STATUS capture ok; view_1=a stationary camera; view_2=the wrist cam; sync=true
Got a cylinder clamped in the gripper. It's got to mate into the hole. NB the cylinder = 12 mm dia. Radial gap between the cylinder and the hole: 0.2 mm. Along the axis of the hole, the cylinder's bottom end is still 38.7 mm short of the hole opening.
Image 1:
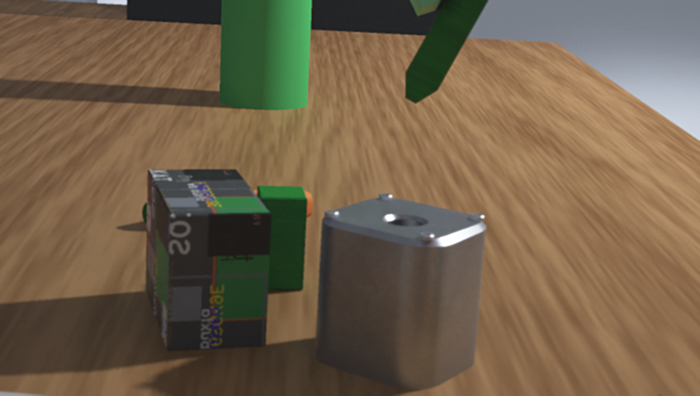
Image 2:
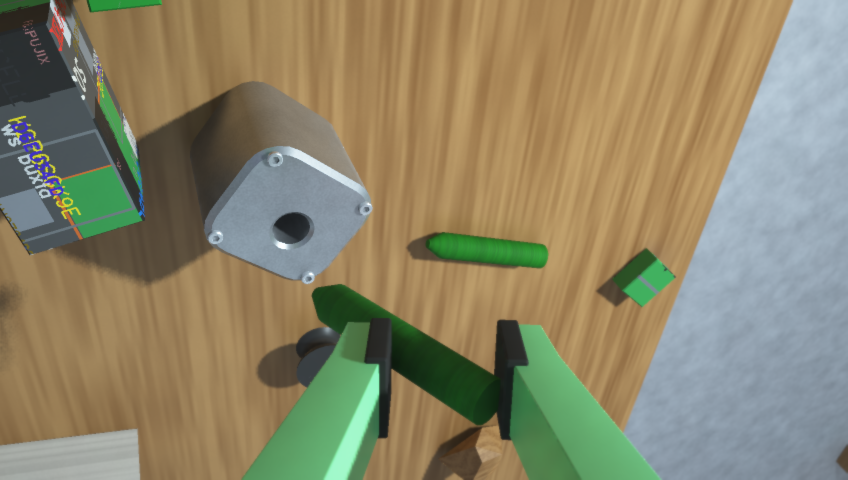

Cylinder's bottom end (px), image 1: (410, 100)
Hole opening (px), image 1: (405, 220)
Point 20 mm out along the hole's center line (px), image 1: (409, 160)
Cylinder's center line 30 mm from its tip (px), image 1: (456, 19)
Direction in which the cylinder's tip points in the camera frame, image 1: [-0.49, 0.87, 0.09]
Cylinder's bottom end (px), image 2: (317, 293)
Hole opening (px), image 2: (292, 231)
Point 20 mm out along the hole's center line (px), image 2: (305, 267)
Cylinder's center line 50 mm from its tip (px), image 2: (449, 376)
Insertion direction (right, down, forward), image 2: [-0.34, -0.58, 0.74]
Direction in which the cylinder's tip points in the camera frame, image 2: [-0.73, -0.36, 0.58]
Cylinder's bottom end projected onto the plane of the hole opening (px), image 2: (289, 217)
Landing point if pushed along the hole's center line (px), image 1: (402, 215)
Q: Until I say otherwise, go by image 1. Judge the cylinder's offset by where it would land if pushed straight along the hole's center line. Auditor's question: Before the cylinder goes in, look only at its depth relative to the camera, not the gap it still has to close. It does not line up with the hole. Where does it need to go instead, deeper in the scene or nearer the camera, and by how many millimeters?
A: Nearer the camera, 5.3 mm
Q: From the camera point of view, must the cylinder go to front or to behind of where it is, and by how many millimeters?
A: To front, 5.3 mm
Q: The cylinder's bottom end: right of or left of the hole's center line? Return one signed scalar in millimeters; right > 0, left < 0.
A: -1.1
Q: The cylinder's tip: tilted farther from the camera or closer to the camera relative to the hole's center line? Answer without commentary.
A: Closer
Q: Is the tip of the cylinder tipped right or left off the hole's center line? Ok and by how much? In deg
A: Left, 25°
